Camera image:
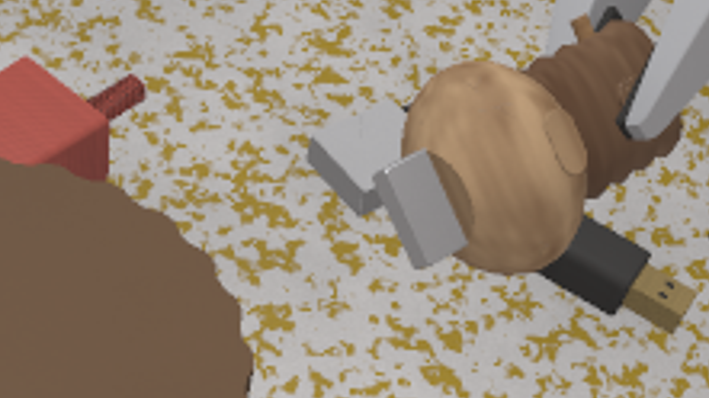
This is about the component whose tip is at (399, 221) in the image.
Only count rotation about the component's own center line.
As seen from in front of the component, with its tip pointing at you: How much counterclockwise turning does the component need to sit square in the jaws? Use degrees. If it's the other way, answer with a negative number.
-18
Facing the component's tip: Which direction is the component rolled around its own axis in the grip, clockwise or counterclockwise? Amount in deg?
counterclockwise, 18°
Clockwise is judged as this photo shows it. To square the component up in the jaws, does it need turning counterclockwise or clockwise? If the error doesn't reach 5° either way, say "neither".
clockwise
